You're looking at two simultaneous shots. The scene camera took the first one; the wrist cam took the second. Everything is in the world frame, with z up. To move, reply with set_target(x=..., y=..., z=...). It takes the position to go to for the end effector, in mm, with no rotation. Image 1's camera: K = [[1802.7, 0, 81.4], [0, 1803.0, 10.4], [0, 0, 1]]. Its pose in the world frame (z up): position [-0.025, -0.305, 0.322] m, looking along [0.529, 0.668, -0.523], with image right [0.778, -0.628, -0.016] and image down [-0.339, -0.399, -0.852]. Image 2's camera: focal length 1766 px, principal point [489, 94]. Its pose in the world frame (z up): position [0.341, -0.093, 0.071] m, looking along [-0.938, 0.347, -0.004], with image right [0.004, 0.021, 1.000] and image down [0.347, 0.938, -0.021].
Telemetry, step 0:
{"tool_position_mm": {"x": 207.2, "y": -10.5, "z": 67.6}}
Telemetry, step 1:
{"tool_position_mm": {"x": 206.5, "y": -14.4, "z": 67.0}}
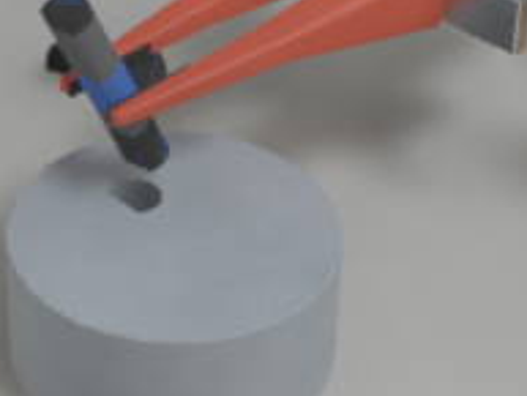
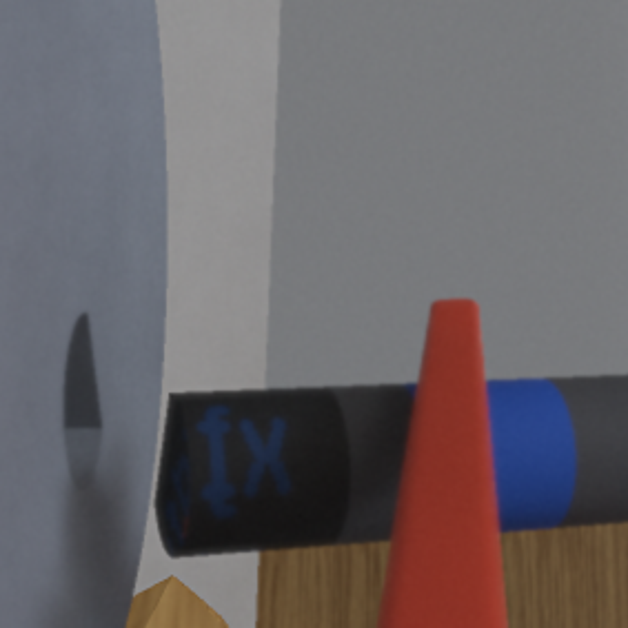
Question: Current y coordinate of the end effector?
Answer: -14.4

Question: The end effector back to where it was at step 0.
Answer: set_target(x=207.2, y=-10.5, z=67.6)

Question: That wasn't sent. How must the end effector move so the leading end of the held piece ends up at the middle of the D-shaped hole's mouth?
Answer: set_target(x=200.0, y=-17.3, z=59.2)
